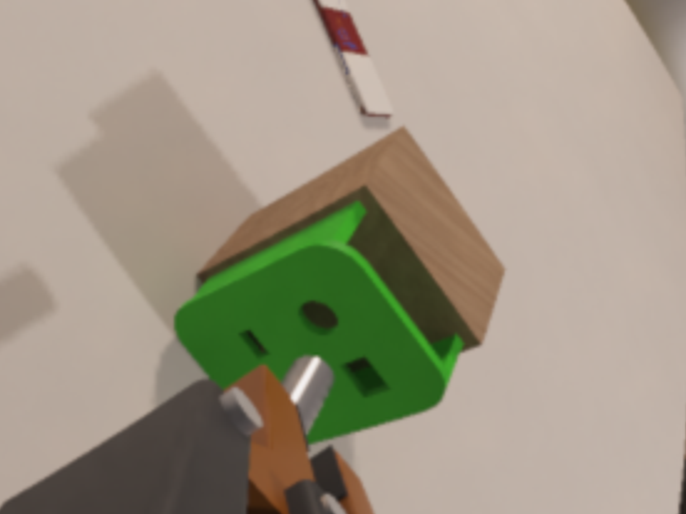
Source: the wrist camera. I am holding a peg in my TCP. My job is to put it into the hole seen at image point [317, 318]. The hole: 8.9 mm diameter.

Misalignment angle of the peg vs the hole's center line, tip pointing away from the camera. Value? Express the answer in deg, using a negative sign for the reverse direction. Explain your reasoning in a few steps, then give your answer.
If it were straight, the peg would be seen about 47° from end-on
It's seen about 40° from end-on
Its tail end leans 47 - 40 = 7° nearer to the camera, so its tip points further from the camera
So: +7

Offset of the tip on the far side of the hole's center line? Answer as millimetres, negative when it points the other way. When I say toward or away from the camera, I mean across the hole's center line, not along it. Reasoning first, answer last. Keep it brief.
Tip at (313,372), hole at (317,318)
Gap along the axis ≈ 20.0 mm
Pushed straight in, it lands at (351,308)
Its miss has a component of 25.4 px nearer to the camera
Scale that way ≈ 3.63 px/mm
Offset = 25.4 / 3.63 = 7.0 mm
So: -7.0
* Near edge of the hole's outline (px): (325,304)
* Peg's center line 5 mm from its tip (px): (304,388)
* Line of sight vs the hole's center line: 44°
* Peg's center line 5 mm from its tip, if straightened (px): (302,390)
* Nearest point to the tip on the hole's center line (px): (277,380)
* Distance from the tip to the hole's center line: 8.5 mm
